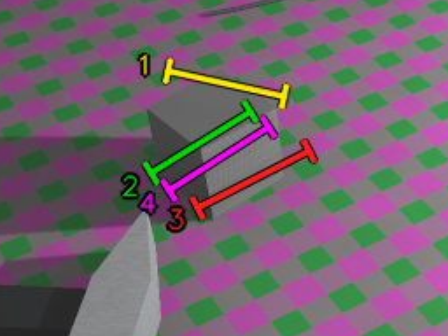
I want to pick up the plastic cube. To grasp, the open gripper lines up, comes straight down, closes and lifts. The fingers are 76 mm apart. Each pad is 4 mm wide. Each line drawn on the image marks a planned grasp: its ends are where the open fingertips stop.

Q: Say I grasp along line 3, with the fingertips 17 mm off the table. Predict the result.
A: It slips out as the fingers close.
